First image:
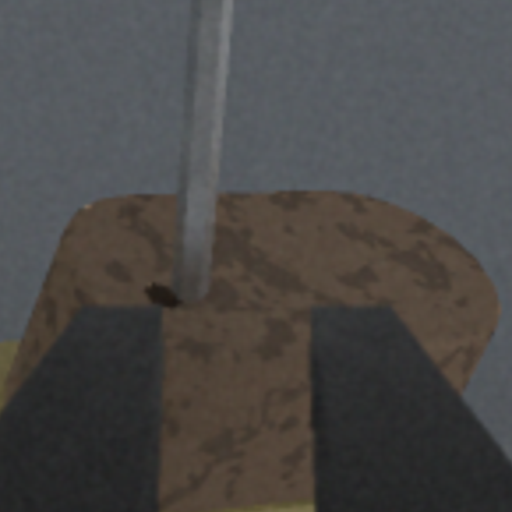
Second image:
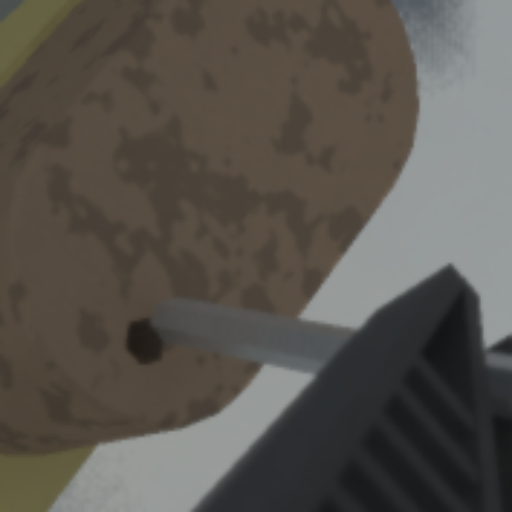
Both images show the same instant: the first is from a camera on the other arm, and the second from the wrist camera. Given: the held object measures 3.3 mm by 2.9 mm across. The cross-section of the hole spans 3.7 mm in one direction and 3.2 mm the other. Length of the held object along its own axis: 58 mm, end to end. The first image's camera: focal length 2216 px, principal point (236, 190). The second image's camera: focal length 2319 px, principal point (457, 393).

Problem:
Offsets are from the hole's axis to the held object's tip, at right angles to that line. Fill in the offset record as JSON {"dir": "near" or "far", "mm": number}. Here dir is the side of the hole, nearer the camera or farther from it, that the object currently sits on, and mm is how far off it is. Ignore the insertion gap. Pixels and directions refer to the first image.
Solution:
{"dir": "far", "mm": 1}
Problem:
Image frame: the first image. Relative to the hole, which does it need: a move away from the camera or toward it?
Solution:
toward
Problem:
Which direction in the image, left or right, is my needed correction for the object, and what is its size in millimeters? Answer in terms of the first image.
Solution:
Left, 2 mm
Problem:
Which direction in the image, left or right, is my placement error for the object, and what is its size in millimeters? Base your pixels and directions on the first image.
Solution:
Right, 2 mm
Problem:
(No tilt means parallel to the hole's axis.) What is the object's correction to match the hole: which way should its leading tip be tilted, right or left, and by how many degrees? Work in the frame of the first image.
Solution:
Left, 13 degrees
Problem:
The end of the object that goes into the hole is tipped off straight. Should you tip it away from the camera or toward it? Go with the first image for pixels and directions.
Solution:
toward
